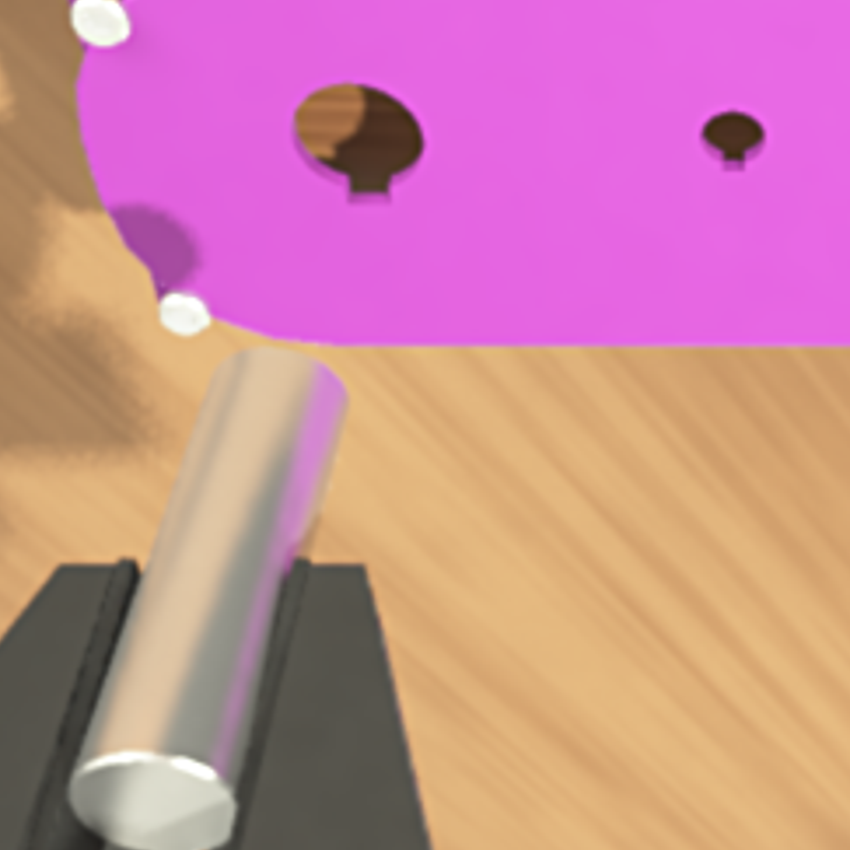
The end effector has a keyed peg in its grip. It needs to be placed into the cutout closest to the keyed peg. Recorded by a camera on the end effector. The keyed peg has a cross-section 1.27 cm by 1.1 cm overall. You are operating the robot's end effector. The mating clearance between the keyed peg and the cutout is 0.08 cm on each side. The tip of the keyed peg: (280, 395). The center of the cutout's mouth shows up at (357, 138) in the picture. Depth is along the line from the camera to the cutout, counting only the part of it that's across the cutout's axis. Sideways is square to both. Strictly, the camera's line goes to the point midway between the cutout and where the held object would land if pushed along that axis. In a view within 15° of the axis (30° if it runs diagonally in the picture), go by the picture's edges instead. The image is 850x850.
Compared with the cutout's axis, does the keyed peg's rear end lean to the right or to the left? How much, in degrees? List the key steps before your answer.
Tip at (280, 395)
30 mm back along its center line: (186, 708)
If it were straight, that would be at (186, 708)
The difference has a component of 0.2 px to the left
At about 15.5 px/mm, that's 0.2 / 15.5 = 0.0 mm
Its rear end leans asin(0.0 / 30) = 0° that way
Answer: 0°

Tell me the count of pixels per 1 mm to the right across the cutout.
10.9

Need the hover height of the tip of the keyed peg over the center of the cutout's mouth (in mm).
35.3

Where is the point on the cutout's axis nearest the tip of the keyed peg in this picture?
(279, 398)

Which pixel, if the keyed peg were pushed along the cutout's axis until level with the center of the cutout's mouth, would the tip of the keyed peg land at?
(358, 135)
